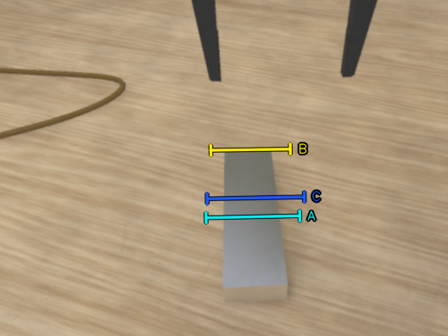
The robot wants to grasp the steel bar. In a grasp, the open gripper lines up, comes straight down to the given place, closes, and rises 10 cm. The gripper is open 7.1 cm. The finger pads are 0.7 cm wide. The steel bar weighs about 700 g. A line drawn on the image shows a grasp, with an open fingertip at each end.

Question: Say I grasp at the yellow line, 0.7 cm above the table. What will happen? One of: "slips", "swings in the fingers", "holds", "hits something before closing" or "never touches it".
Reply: never touches it
